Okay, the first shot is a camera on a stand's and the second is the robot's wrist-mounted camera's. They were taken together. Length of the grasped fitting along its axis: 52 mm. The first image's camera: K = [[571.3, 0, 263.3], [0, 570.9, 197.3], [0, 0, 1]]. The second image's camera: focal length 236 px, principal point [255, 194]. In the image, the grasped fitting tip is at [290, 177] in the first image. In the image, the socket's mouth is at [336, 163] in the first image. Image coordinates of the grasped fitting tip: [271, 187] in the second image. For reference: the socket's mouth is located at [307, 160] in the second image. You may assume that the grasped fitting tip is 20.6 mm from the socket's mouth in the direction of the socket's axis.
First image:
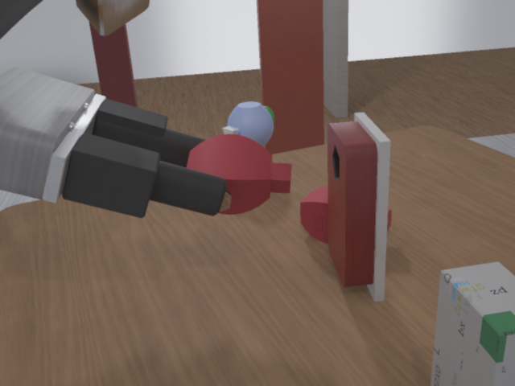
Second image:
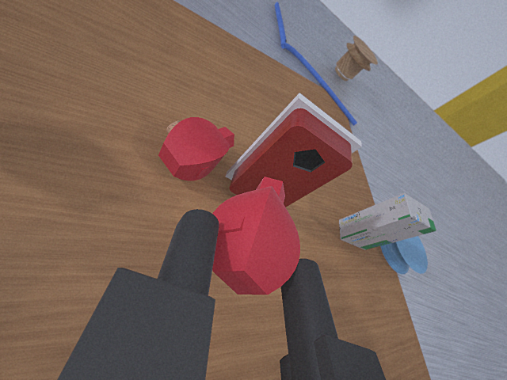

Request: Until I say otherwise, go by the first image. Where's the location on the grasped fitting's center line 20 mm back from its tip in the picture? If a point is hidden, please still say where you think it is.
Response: [251, 175]
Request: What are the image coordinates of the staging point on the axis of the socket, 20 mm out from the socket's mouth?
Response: [295, 167]
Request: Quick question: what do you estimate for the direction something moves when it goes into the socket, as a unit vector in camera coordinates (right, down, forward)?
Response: [0.99, -0.09, 0.06]
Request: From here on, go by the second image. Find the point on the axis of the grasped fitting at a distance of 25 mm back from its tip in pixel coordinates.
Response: [259, 225]
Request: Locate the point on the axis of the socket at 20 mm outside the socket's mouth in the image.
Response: [305, 189]
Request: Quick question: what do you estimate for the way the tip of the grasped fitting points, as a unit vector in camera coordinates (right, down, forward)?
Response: [0.26, -0.68, 0.68]
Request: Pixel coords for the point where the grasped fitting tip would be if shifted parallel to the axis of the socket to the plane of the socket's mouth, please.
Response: [277, 159]
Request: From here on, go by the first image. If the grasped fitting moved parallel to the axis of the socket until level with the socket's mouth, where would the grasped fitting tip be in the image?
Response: [330, 174]
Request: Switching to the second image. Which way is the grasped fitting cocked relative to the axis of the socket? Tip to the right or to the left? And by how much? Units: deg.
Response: 4° right
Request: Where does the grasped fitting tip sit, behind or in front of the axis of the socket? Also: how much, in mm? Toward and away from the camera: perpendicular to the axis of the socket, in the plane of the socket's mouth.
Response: 2 mm behind
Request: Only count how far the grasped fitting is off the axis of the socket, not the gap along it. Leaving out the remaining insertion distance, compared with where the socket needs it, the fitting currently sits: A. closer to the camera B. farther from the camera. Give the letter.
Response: B
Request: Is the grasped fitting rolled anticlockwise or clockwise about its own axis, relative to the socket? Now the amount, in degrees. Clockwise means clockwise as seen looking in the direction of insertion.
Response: 25° clockwise
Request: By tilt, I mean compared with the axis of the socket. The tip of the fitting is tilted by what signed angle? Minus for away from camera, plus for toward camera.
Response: -9°
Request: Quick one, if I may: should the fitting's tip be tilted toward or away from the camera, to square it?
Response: Toward
